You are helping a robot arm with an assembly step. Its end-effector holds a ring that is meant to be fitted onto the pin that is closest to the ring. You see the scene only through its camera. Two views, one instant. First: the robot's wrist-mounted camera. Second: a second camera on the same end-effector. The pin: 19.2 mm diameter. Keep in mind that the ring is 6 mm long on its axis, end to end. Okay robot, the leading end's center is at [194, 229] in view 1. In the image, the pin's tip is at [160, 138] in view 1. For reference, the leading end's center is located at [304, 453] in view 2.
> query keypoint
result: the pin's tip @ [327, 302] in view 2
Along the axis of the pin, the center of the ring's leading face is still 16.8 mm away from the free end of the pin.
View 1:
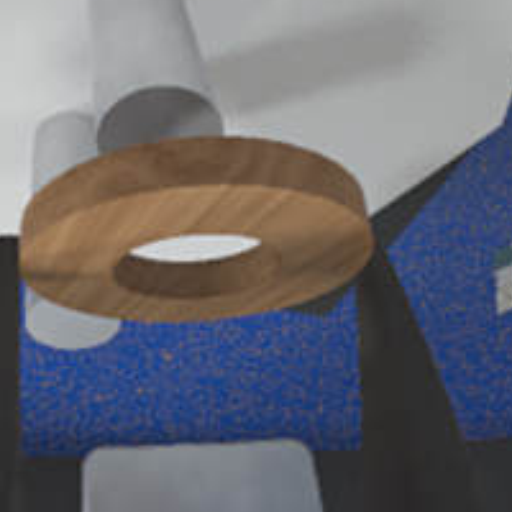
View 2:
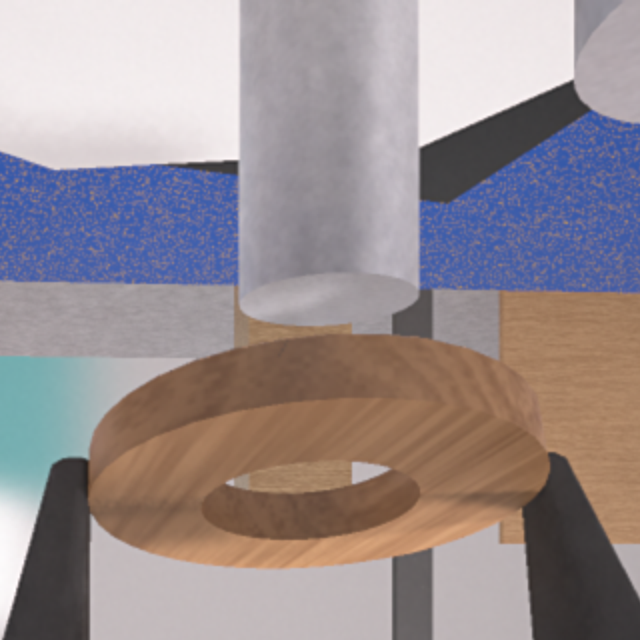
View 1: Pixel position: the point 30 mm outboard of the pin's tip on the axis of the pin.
[187, 299]
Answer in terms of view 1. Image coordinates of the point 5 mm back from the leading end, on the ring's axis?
[197, 263]
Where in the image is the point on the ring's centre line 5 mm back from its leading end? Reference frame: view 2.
[307, 496]
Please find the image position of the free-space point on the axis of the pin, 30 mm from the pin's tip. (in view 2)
[327, 575]
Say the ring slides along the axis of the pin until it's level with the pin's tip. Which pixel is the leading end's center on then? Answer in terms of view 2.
[304, 296]
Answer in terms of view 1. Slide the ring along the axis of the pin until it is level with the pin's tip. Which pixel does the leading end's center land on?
[178, 149]
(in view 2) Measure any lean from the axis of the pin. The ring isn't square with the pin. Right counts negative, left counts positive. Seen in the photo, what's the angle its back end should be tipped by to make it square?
4°
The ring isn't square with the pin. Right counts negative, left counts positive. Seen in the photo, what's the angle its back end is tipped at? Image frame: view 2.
-4°
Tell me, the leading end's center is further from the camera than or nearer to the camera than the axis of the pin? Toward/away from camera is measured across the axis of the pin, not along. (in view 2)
Nearer
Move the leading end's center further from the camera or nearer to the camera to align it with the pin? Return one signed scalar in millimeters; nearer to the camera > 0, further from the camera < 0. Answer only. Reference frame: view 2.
-2.5
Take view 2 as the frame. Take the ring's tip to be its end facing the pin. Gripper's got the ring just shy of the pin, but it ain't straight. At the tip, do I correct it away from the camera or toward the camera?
Toward
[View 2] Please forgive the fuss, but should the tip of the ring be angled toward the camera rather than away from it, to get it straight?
Yes
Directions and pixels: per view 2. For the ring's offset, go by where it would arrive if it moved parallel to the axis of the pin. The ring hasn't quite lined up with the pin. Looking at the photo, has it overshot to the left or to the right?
It has overshot to the left.
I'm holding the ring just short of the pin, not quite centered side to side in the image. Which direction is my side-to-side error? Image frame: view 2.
Leftward.
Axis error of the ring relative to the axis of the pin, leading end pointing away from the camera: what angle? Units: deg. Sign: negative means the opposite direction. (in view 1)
-18
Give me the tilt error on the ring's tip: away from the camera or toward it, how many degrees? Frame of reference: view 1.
Toward the camera, 18°
